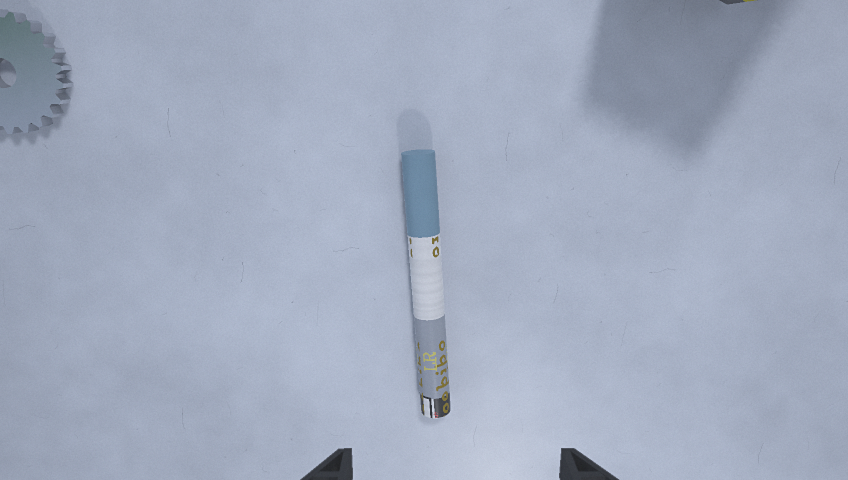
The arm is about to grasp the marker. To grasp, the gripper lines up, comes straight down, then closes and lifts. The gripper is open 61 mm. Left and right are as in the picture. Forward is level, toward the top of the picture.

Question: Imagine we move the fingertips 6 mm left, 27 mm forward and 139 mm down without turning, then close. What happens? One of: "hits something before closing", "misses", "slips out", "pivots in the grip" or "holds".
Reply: holds
